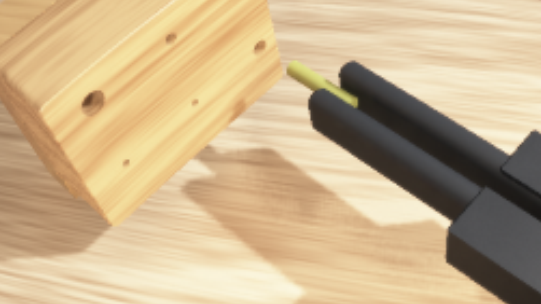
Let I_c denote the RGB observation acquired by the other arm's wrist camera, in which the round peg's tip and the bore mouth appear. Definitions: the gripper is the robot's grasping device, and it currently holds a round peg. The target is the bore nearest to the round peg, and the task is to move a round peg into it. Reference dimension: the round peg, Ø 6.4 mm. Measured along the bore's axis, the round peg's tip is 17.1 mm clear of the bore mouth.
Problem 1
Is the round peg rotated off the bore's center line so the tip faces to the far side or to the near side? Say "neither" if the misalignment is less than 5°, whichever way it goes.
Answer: neither
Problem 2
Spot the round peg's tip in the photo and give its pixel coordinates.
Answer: (292, 68)
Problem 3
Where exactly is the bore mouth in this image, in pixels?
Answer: (259, 47)
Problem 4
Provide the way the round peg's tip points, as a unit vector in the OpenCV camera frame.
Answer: [-0.76, -0.51, 0.41]
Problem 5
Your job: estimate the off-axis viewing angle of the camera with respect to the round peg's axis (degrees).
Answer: 57
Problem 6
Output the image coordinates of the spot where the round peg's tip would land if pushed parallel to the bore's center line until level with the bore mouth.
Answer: (260, 48)
